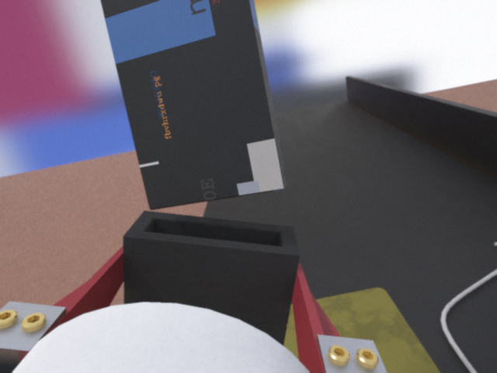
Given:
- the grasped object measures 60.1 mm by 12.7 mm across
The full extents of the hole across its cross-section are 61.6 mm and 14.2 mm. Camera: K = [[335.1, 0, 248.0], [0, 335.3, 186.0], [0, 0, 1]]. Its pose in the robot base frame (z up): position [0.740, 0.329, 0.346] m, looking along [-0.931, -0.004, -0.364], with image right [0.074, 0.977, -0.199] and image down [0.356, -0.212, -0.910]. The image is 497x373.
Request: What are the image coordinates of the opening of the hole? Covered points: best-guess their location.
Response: (215, 231)
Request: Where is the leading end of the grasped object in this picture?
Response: (218, 197)
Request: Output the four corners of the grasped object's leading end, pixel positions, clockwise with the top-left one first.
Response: (150, 210), (163, 204), (286, 184), (283, 189)
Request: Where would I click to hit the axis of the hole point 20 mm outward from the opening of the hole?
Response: (218, 190)
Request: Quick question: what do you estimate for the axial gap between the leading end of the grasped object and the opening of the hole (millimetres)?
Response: 18 mm
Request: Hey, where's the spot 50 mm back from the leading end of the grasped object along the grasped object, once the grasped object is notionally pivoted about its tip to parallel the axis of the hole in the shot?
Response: (228, 77)
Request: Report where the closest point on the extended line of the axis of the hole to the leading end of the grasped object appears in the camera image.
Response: (218, 194)
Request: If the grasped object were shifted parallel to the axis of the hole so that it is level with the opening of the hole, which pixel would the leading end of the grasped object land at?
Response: (214, 234)
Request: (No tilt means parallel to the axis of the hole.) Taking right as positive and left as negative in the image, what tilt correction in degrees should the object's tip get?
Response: -16°
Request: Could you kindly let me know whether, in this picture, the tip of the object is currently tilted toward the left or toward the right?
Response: The tip is tilted toward the right.
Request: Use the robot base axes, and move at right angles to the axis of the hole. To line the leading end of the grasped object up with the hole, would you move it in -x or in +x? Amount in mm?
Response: -x, 3 mm
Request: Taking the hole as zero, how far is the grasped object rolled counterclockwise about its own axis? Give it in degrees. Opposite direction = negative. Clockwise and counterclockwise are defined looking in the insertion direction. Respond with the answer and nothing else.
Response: -11
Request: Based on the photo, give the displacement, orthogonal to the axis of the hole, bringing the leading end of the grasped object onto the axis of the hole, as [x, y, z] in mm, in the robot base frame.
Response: [-3.4, 0.2, -0.2]
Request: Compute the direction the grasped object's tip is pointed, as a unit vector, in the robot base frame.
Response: [0.25, -0.02, -0.97]
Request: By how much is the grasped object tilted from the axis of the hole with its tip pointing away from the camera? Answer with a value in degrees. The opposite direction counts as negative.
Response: -13
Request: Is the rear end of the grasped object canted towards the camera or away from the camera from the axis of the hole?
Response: away
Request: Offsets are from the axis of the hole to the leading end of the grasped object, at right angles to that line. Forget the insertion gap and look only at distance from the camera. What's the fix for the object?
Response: Move it away from the camera.
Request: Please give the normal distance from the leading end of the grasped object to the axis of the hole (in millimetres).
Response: 3 mm
